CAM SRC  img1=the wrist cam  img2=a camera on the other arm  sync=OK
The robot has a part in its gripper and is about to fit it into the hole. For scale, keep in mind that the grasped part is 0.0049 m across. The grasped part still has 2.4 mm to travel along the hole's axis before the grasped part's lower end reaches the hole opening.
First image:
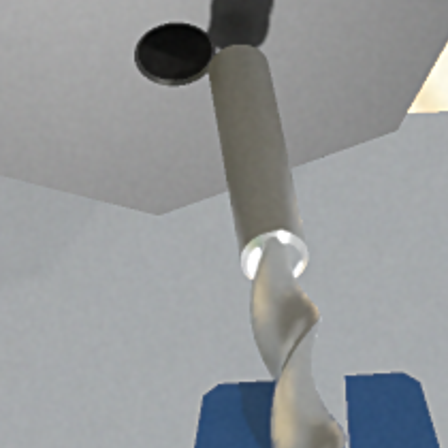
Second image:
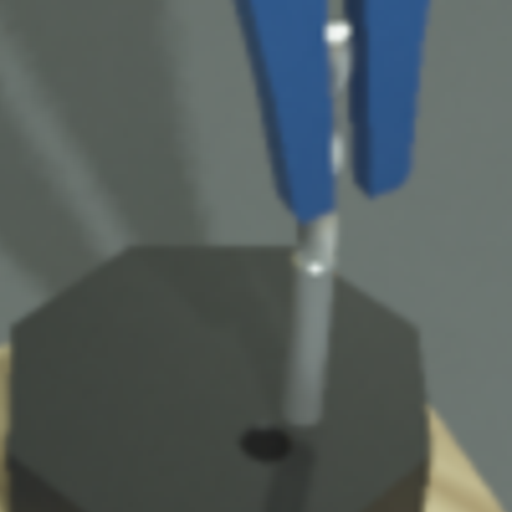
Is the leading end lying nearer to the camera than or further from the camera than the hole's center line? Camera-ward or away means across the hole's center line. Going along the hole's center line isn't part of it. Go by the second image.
Further
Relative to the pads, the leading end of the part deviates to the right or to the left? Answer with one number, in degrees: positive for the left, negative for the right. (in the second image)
+5
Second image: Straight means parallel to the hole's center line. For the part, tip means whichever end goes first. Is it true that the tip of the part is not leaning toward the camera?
No
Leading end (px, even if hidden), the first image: (238, 66)
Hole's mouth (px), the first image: (175, 54)
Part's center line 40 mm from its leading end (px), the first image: (303, 410)
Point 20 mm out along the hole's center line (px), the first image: (187, 225)
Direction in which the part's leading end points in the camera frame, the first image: [-0.13, -0.51, 0.85]
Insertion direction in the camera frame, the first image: [-0.09, -0.58, 0.81]
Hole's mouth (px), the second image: (265, 442)
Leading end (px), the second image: (301, 416)
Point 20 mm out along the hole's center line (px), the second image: (274, 326)
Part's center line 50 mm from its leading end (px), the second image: (328, 72)
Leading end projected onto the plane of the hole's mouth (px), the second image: (300, 429)
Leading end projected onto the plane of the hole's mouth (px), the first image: (236, 47)
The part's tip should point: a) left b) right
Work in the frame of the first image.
b
